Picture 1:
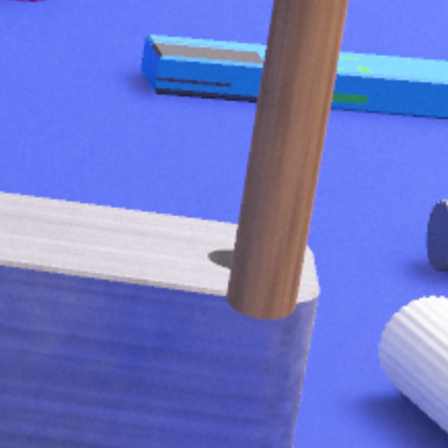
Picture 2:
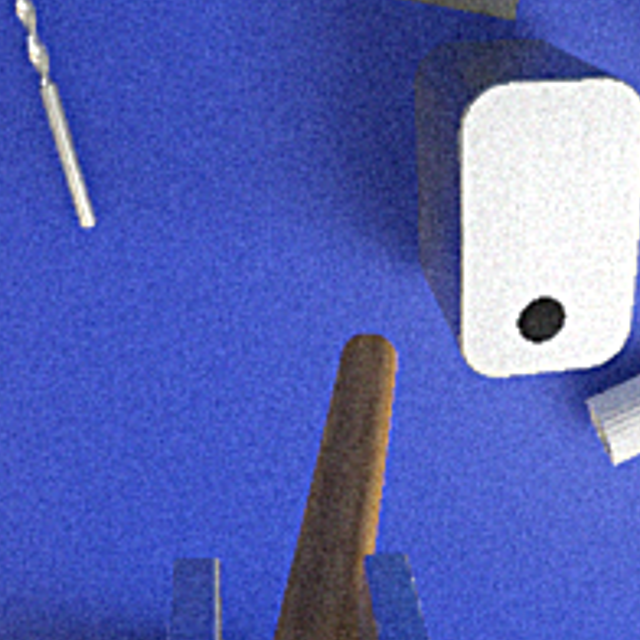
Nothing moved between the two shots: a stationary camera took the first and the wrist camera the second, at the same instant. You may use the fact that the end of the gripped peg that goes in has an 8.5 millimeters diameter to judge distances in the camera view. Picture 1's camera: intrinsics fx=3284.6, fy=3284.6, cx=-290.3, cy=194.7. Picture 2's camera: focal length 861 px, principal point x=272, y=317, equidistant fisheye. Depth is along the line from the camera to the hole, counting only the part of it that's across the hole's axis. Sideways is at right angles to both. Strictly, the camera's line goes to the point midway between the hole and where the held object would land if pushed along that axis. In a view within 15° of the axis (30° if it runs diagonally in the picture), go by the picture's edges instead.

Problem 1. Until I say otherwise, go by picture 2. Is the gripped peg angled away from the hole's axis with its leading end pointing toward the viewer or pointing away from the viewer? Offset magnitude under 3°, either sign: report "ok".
away

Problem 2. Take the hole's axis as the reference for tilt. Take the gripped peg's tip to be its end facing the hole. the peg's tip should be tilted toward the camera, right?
yes

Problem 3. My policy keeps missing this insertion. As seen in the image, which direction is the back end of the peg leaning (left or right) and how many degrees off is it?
Left, 11.2 degrees

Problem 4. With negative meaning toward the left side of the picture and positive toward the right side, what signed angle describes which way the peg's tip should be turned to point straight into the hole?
-11.2°

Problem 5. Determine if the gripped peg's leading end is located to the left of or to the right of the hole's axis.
left

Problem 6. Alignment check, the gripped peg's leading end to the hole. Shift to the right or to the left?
right
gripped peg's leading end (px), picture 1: x=261, y=300
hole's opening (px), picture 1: x=240, y=260
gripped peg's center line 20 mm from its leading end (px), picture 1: x=284, y=159
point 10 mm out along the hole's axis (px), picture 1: x=252, y=188
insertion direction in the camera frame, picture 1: [-0.11, 0.94, 0.31]
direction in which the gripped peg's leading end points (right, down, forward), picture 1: [-0.05, 0.86, 0.51]
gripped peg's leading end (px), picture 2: x=369, y=357
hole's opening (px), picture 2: x=542, y=320
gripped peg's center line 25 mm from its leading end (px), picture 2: x=352, y=455
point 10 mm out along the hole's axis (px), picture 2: x=562, y=351
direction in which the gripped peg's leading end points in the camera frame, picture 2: [0.18, -0.45, 0.88]
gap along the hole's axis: 4.7 mm
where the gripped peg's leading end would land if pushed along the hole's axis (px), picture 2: x=364, y=342
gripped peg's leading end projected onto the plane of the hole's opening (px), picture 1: x=255, y=336

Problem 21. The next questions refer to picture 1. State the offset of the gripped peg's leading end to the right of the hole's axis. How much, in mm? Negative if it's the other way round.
3.3
